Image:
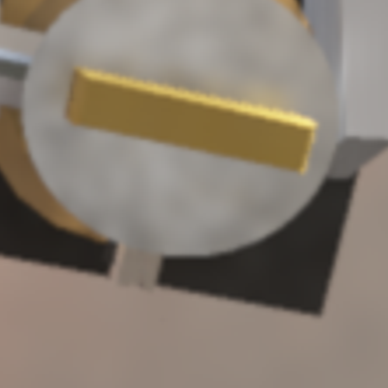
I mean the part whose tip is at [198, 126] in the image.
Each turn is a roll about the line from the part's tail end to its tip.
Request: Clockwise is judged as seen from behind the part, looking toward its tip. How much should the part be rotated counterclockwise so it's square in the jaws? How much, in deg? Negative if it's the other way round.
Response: -8
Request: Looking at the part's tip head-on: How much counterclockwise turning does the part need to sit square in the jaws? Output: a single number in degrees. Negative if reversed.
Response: 8
